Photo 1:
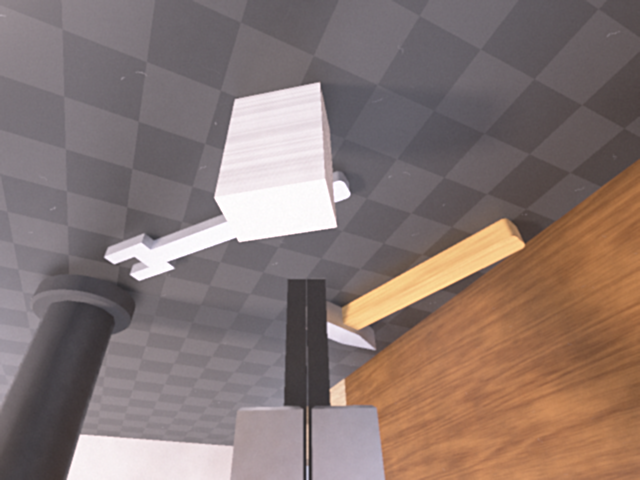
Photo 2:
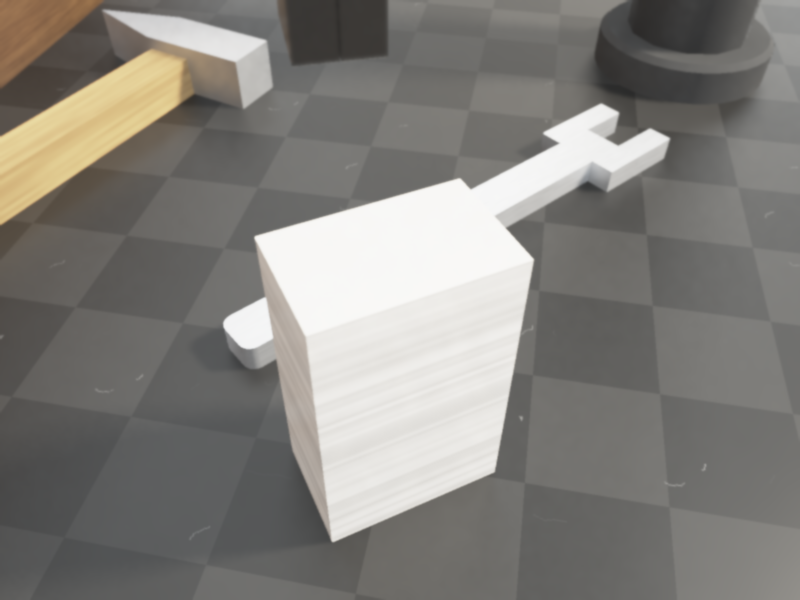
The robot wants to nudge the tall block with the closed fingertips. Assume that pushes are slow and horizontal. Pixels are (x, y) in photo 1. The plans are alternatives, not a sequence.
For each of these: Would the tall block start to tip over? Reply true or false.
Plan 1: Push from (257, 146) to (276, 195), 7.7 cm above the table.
true
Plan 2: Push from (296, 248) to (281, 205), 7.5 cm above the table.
true
